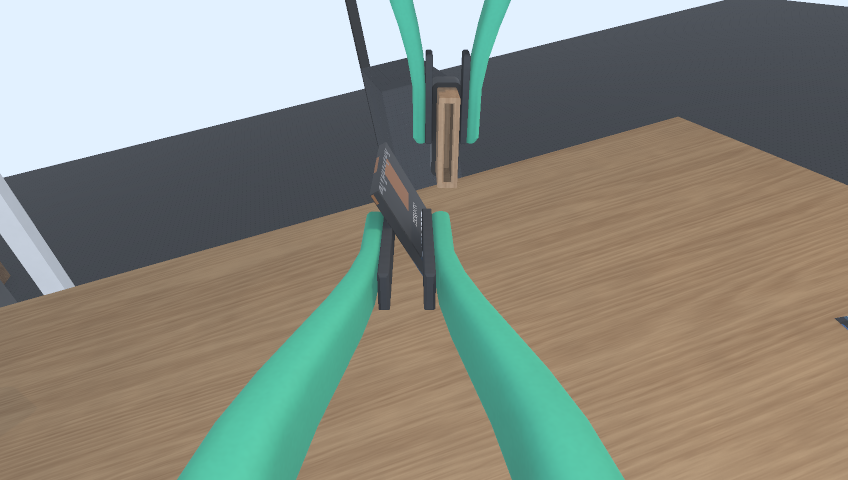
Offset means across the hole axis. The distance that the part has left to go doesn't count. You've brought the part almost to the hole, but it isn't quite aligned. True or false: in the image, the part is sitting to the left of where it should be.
True
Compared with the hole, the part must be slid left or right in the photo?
Right
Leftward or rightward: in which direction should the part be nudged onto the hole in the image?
Rightward
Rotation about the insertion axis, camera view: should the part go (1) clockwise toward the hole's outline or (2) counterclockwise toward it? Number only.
1
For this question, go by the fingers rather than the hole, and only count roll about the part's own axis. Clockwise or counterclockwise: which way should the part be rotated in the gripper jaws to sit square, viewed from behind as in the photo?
Clockwise
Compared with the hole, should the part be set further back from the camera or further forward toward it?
Further forward
